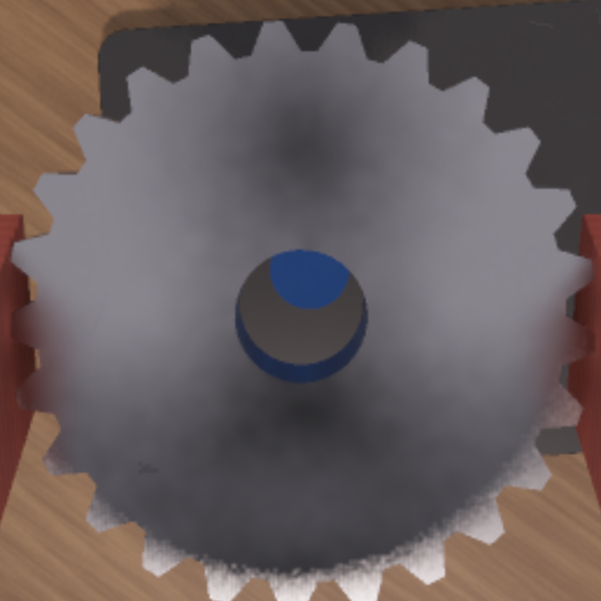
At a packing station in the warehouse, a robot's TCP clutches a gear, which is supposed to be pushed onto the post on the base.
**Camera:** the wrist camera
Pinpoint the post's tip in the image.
[309, 269]
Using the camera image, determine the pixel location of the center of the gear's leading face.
[301, 302]
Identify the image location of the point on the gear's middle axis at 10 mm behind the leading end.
[301, 315]
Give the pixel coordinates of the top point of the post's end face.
[309, 229]
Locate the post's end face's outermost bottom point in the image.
[309, 309]
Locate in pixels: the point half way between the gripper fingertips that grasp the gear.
[302, 307]
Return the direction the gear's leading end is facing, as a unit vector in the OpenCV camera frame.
[0.00, 0.01, 1.00]
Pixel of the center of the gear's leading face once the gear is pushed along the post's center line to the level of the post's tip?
[301, 270]
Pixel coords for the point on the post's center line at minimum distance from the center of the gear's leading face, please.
[311, 301]
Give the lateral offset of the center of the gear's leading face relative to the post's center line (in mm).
1.0 mm
